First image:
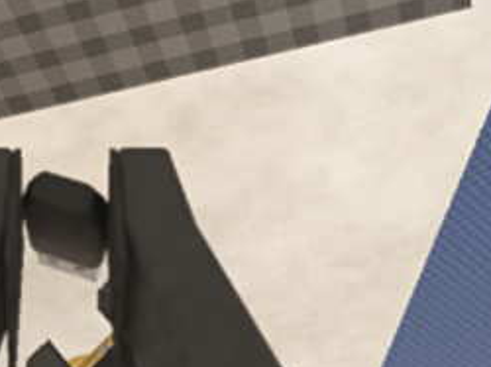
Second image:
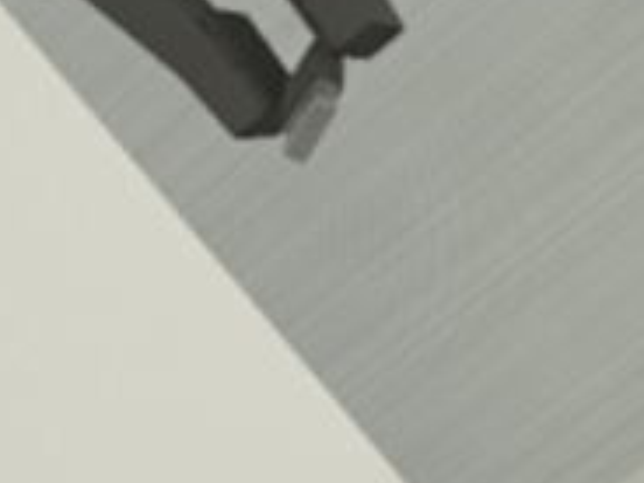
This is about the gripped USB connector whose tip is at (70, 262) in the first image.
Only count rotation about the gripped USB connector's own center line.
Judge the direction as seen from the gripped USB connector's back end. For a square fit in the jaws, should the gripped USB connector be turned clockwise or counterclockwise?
counterclockwise
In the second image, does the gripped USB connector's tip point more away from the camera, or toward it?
toward
